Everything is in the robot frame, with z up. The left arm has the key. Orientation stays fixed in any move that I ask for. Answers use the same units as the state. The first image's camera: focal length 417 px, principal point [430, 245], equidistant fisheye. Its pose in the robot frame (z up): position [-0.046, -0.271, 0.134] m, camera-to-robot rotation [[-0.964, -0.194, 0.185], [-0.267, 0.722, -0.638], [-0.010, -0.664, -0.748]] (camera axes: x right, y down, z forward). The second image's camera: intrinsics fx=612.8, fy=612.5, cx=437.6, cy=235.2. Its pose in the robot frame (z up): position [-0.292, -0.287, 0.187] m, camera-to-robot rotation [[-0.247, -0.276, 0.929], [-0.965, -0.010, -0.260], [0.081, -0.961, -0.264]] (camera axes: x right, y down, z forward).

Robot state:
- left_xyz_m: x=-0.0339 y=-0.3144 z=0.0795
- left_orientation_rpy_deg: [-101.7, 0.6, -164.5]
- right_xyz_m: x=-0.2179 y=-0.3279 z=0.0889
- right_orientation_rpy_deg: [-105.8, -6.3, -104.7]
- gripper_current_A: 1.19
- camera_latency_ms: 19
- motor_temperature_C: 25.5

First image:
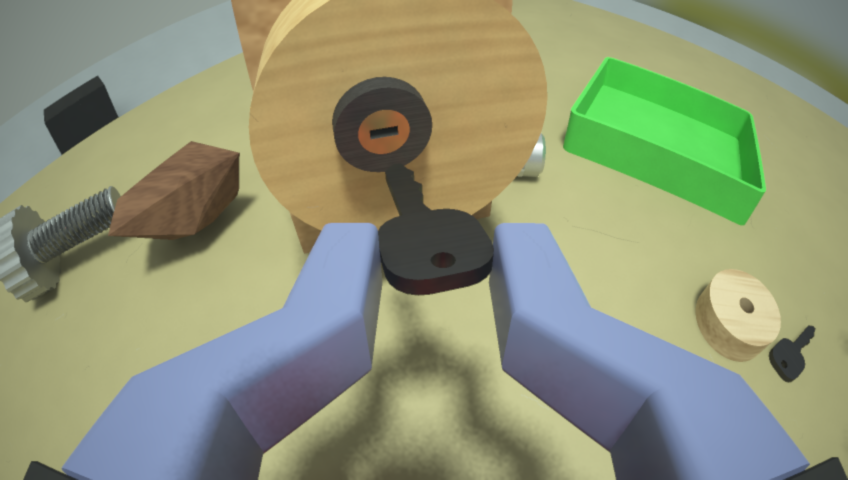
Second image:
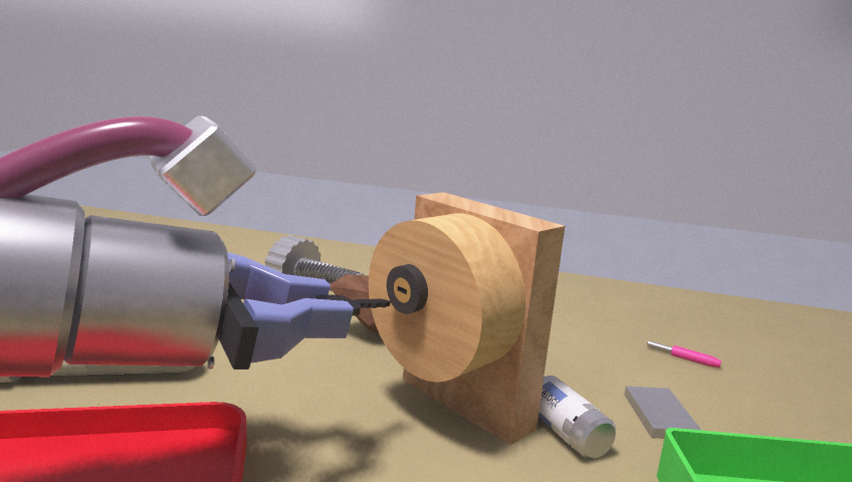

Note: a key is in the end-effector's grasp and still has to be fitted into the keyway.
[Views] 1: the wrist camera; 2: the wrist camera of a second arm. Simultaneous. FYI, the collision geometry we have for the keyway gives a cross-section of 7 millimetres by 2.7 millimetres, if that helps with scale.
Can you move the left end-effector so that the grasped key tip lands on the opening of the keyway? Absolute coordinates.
x=-0.0283 y=-0.3218 z=0.0840

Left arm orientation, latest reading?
[-101.7, 0.6, -164.5]
